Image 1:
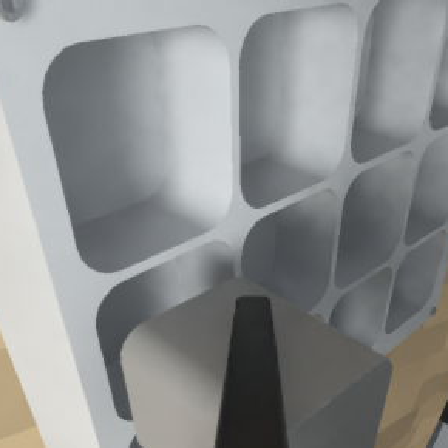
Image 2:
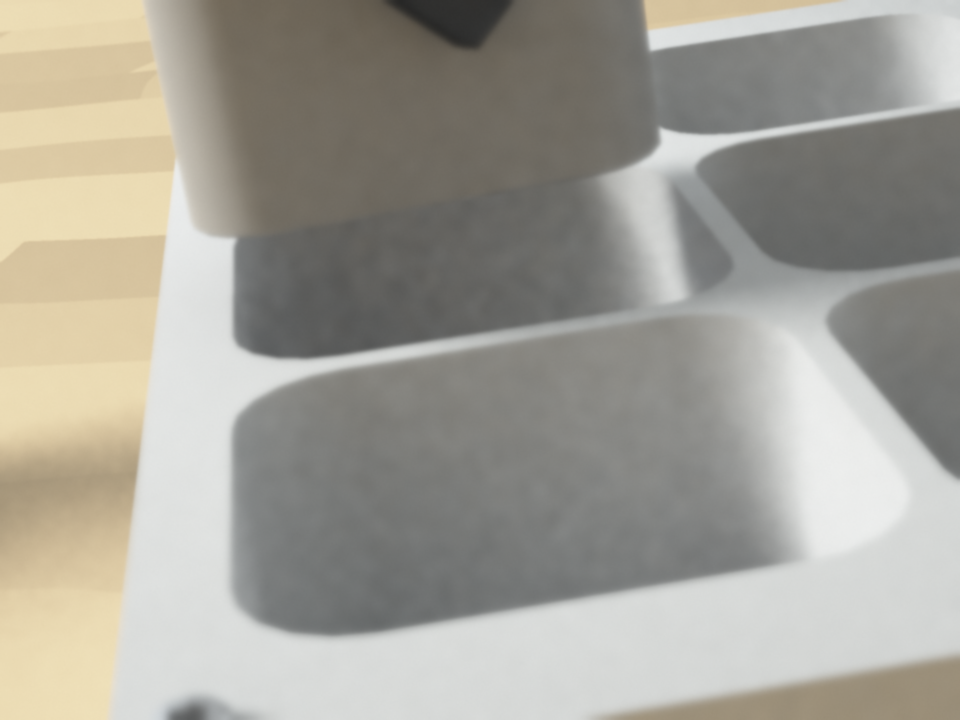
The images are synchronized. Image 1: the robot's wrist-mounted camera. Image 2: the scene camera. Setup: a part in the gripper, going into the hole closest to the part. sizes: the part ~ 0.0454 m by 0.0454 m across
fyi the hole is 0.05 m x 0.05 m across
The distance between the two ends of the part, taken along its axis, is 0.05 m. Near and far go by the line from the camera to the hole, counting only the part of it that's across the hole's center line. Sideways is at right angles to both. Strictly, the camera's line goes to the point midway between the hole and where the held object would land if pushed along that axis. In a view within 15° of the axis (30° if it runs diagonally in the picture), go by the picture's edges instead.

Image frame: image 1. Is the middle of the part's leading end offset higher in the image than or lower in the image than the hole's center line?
lower
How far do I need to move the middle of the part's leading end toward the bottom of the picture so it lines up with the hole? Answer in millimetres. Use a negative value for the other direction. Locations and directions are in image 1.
-4.4
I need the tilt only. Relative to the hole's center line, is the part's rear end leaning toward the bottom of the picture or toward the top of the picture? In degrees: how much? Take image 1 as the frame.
down, 1 deg
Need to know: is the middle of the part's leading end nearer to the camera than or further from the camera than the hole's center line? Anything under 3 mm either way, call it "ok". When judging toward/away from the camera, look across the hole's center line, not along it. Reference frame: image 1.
ok
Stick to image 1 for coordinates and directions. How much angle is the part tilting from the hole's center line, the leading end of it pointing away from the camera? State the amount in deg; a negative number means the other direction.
1
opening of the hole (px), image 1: [176, 333]
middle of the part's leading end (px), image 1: [194, 364]
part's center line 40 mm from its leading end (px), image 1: [297, 439]
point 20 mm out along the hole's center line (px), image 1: [221, 363]
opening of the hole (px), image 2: [467, 251]
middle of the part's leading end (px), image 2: [414, 143]
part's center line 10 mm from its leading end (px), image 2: [398, 48]
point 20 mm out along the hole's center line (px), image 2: [442, 66]
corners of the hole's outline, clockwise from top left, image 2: [233, 219], [651, 154], [757, 289], [231, 373]
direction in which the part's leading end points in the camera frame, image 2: [0.15, 0.92, 0.37]
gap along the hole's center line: 12.9 mm
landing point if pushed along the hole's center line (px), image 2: [431, 262]
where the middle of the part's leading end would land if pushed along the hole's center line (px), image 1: [166, 344]
